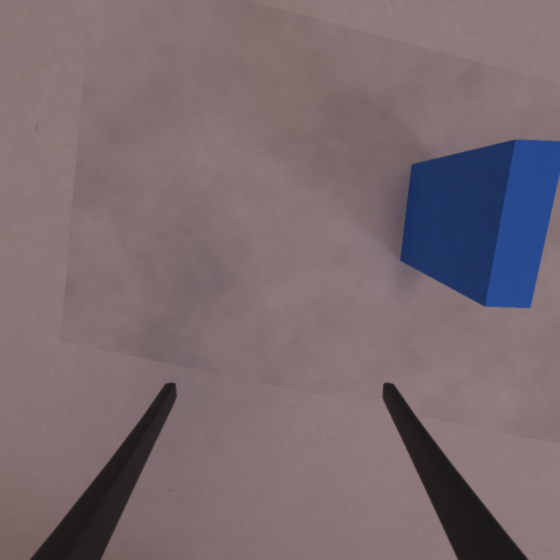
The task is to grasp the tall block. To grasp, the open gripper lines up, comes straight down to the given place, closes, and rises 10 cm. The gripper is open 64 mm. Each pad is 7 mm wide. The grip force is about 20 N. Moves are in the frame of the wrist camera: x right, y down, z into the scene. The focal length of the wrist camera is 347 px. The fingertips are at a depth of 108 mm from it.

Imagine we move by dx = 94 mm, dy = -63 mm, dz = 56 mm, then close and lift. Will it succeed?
Yes

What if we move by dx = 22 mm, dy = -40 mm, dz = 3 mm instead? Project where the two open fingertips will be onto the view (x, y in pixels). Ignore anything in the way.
(249, 261) and (449, 261)

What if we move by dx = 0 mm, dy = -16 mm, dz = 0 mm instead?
(177, 339) and (383, 339)
